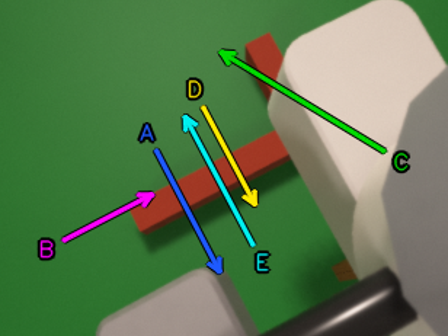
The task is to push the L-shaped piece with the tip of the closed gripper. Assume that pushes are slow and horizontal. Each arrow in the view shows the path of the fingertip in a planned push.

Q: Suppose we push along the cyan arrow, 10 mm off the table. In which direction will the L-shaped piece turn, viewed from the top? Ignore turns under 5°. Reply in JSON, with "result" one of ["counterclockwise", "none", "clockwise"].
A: {"result": "clockwise"}
